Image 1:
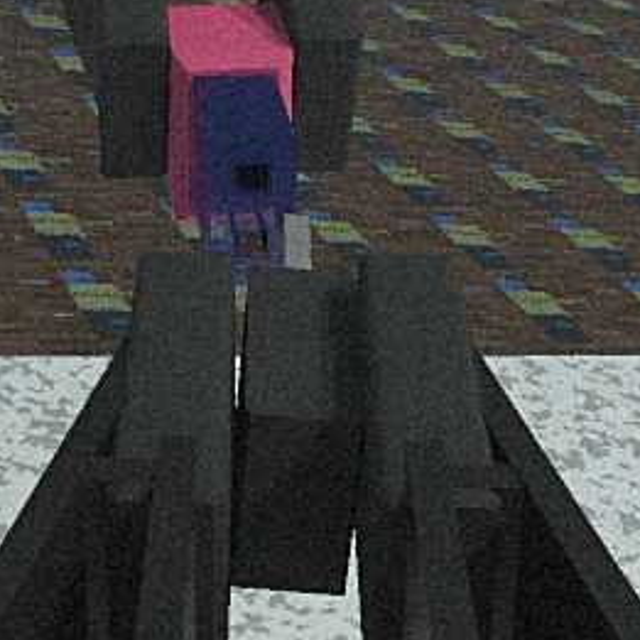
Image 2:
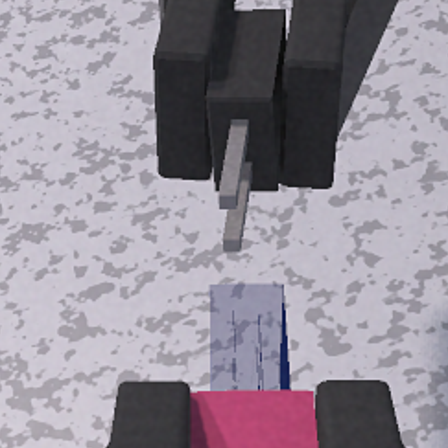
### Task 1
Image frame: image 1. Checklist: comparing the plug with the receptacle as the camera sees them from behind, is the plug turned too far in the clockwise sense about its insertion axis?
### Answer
Yes
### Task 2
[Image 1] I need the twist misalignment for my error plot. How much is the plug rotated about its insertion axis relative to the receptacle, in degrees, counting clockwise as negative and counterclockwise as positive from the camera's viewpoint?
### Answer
-4.4°
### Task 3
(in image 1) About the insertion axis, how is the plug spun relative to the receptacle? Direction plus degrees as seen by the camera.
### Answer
CW 4.4°
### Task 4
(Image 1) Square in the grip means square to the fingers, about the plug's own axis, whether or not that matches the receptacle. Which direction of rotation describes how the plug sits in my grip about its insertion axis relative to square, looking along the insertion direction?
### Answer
Clockwise
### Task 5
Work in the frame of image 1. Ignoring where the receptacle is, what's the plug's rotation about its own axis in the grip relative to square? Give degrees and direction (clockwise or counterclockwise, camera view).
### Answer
4.4° clockwise
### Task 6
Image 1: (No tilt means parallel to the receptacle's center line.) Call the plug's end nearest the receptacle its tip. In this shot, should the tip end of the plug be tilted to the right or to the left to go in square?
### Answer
It should be tilted to the left.
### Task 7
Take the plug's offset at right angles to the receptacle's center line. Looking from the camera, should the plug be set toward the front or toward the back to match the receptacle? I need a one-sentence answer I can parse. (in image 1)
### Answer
It should be set toward the back.
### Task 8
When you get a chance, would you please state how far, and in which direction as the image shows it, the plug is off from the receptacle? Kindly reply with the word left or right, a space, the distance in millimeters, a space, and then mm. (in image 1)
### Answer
right 1.6 mm
